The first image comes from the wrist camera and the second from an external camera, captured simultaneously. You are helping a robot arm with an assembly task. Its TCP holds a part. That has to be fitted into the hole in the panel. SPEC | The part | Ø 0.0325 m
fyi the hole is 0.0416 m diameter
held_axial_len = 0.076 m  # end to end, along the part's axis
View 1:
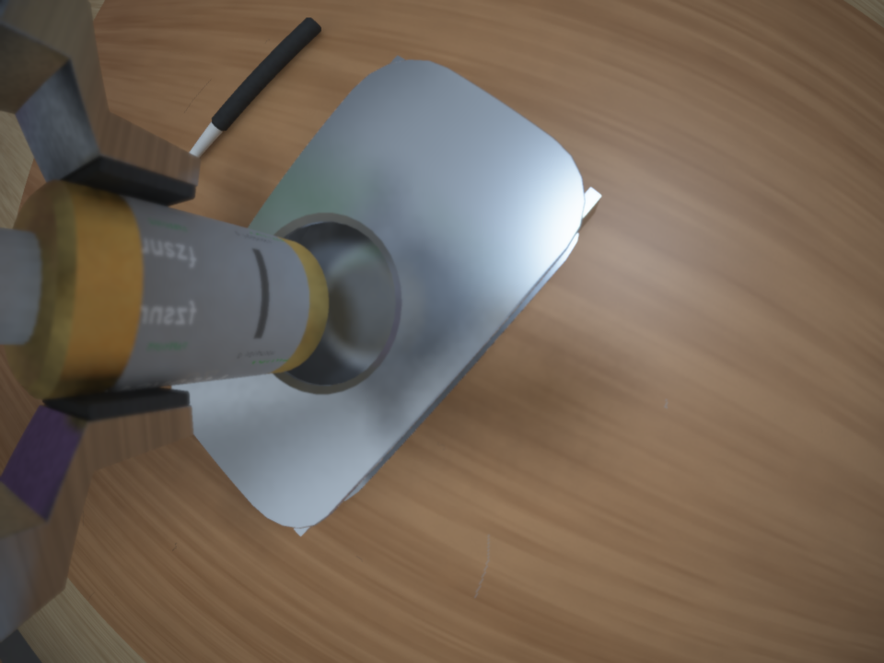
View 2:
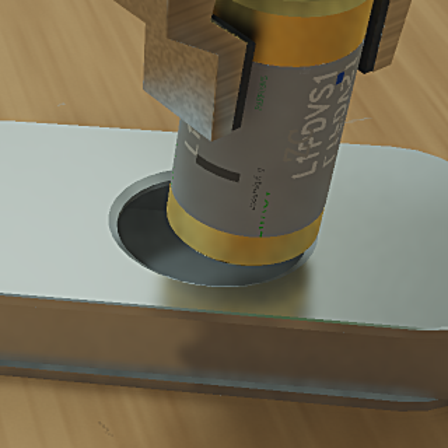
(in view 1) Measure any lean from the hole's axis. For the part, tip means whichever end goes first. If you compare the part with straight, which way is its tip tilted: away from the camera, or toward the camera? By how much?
Toward the camera, 4 degrees

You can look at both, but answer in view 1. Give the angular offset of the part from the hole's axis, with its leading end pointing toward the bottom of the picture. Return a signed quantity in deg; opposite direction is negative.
1

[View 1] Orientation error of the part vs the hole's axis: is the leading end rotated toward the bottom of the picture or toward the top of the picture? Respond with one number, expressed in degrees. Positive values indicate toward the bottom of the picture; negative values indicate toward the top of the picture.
1

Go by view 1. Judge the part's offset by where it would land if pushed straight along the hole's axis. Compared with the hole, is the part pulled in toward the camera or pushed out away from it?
Pushed out

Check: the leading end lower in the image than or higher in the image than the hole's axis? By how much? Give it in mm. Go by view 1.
1.1 mm lower

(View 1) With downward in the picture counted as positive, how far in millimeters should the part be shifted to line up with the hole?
-1.1 mm
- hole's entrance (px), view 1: (315, 303)
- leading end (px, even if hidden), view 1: (278, 305)
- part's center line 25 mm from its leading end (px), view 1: (203, 300)
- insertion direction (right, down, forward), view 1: [0.25, -0.03, 0.97]
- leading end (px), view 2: (241, 223)
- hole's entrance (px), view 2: (212, 224)
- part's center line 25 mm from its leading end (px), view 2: (259, 129)
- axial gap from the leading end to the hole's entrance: 4.8 mm
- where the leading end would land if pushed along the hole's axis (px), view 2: (238, 241)
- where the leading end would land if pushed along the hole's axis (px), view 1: (289, 306)

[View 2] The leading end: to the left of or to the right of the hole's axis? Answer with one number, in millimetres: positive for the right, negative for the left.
6.1
